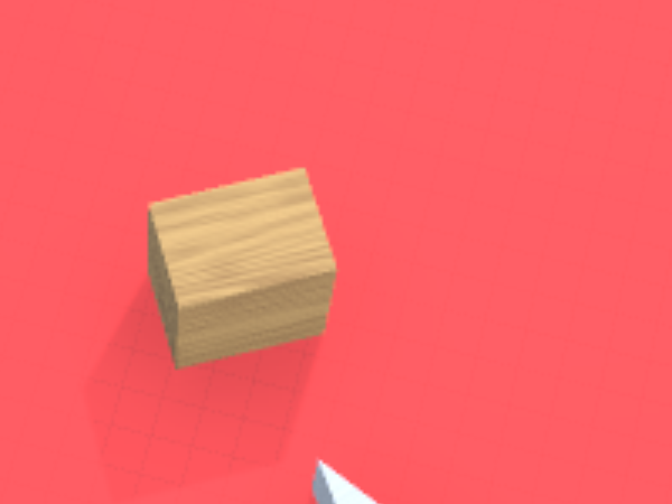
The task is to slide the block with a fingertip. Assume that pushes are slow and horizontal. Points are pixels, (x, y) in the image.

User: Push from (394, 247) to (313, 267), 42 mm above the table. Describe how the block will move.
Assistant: It slides, and turns clockwise by about 20° (seen from above).
